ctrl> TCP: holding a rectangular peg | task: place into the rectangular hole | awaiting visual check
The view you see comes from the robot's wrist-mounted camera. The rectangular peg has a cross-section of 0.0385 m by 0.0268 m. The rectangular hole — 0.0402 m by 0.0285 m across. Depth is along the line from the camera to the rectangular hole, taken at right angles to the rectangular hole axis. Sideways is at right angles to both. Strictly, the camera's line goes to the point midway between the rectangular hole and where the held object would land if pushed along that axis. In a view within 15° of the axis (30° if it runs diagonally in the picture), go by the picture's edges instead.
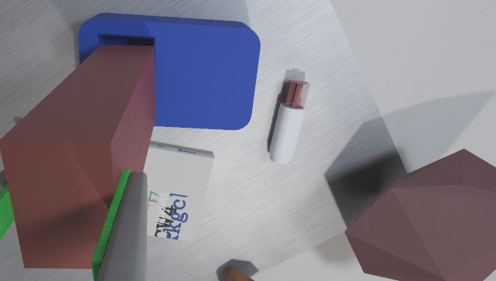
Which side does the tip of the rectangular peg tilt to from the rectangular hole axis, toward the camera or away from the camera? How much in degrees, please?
toward, 1°
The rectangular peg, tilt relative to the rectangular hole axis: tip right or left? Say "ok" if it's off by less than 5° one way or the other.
ok
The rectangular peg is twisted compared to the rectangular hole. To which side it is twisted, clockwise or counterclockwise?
Counterclockwise
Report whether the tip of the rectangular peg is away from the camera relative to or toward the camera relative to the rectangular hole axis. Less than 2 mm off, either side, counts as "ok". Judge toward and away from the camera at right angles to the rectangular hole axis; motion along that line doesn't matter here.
ok
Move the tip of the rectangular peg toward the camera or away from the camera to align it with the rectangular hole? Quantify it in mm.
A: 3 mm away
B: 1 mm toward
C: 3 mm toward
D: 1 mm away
B
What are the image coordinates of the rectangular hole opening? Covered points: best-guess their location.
[125, 76]
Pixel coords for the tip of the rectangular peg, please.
[129, 82]
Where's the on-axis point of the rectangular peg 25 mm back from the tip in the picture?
[122, 96]
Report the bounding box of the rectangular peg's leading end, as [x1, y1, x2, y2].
[101, 44, 155, 118]
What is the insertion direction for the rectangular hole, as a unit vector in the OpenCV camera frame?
[-0.03, -0.43, 0.90]
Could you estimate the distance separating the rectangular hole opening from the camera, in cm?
23.2 cm
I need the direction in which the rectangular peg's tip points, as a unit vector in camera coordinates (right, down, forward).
[0.00, -0.45, 0.90]
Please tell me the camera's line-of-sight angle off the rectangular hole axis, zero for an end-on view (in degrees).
15°
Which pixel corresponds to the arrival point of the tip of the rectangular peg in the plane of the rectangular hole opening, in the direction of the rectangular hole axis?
[130, 81]
